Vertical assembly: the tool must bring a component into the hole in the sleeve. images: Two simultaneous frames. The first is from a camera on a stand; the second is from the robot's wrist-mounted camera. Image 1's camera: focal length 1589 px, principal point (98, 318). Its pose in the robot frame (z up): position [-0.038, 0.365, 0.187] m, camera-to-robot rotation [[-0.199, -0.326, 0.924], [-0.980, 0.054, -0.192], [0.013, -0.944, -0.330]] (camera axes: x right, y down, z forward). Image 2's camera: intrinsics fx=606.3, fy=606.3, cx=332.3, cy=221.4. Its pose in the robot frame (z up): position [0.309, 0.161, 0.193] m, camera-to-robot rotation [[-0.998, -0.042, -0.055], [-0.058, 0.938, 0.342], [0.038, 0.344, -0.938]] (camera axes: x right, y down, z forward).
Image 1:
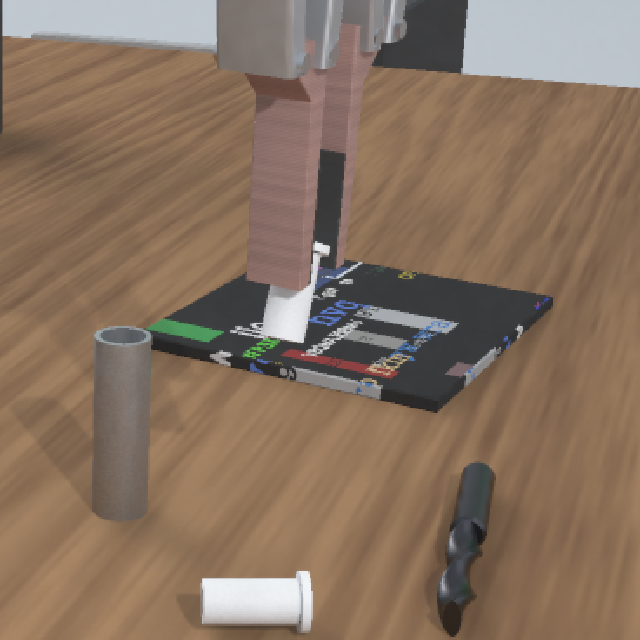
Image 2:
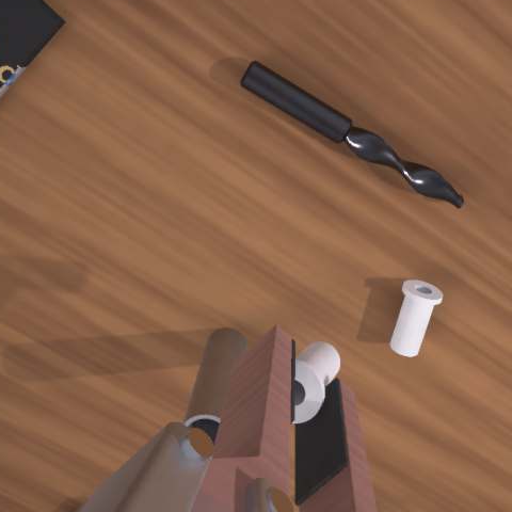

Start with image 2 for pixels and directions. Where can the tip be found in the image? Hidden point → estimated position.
(321, 361)
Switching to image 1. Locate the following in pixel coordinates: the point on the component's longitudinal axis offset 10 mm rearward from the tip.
(289, 298)
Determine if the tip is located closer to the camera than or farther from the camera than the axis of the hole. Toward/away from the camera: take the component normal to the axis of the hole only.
closer
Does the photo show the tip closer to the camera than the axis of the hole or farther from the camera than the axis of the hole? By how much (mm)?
closer, 21.8 mm
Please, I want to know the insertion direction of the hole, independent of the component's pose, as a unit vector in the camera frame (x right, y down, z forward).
[-0.01, 0.94, 0.33]
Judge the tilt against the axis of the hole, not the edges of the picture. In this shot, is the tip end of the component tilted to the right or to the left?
It's tilted to the left.
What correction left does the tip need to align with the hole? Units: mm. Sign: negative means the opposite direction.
+39.0
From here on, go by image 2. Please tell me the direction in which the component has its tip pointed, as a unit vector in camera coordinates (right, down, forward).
[0.25, -0.07, 0.97]
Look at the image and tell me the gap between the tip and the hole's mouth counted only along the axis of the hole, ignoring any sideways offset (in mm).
8.4 mm
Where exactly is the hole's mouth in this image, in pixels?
(205, 435)
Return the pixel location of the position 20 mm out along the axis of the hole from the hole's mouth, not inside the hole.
(193, 488)
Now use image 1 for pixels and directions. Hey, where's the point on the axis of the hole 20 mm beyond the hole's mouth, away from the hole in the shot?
(124, 260)
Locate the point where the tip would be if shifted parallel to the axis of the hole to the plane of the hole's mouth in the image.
(280, 372)
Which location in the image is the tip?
(281, 339)
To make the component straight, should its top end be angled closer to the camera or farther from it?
It should be angled closer to the camera.
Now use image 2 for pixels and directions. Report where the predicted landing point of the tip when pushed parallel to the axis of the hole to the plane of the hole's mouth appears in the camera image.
(320, 343)
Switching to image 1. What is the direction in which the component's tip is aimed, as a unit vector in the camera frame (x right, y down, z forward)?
[-0.19, 0.98, -0.02]
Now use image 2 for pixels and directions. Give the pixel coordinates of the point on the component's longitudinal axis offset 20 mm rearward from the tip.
(297, 386)
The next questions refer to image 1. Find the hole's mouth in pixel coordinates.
(123, 335)
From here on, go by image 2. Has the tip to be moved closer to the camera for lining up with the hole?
no
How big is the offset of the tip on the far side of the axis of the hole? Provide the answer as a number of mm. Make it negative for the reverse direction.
-34.1
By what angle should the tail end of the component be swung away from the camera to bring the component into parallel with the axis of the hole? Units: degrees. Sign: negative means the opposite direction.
+14
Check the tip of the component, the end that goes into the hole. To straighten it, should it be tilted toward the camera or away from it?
Toward the camera
